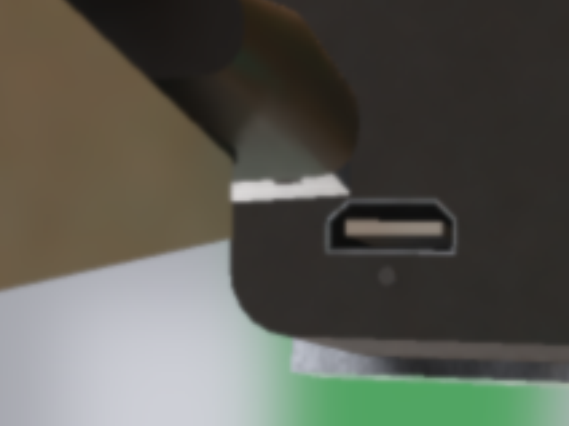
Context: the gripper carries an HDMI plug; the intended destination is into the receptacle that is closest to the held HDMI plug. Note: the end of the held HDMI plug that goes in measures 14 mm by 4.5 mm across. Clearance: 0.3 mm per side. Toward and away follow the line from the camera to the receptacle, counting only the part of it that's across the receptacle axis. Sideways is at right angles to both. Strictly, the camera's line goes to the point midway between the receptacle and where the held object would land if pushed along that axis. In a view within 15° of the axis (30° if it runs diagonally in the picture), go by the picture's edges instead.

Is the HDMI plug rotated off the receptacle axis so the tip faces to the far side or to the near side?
Far side
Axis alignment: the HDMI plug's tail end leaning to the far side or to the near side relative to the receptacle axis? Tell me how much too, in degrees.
Near side, 4°
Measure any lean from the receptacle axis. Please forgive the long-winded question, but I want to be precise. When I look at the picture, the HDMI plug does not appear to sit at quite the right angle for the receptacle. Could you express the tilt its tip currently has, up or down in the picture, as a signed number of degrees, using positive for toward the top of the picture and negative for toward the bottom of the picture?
-8°
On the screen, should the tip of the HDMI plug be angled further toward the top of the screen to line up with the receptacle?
Yes
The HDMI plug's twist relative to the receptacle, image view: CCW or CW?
CCW
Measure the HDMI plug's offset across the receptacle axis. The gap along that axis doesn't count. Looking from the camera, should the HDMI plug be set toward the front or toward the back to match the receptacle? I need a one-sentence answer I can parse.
It should be set toward the back.
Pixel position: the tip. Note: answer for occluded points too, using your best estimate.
(267, 172)
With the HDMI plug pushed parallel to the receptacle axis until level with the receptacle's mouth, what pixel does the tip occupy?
(424, 252)
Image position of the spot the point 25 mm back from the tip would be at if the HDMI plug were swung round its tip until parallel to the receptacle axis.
(89, 82)
